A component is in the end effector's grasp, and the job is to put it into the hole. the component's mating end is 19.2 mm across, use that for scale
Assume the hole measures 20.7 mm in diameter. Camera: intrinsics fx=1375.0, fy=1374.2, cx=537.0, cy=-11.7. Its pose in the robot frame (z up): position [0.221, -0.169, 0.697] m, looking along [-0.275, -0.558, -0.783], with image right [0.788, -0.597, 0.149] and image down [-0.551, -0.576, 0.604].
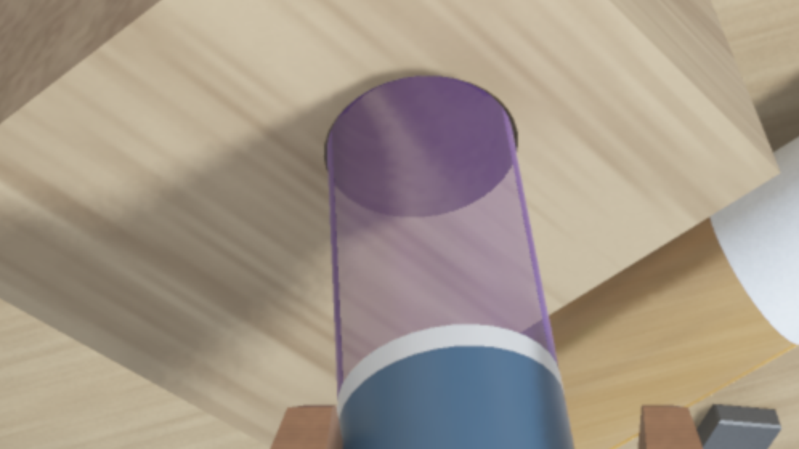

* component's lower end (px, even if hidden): [419, 139]
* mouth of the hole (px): [422, 149]
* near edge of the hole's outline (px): [413, 77]
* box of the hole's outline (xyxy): [324, 76, 518, 217]
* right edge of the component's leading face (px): [501, 128]
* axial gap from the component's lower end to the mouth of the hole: 1 mm
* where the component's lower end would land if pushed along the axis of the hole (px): [419, 132]
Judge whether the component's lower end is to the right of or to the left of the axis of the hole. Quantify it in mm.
0 mm
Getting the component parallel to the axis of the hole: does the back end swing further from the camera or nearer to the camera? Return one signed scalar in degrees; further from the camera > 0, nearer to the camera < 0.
0
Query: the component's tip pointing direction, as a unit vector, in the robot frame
[0.00, 0.00, -1.00]
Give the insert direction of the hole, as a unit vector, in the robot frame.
[0.00, 0.00, -1.00]
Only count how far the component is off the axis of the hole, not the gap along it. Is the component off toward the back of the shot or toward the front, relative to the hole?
Toward the front
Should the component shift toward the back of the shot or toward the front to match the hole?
Toward the back
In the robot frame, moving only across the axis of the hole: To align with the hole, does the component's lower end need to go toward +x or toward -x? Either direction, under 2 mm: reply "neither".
neither
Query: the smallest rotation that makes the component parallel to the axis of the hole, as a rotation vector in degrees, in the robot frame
[0, 0, 0]
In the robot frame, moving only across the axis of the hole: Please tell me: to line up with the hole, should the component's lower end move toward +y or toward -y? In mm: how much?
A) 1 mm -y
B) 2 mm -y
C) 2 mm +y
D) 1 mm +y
B
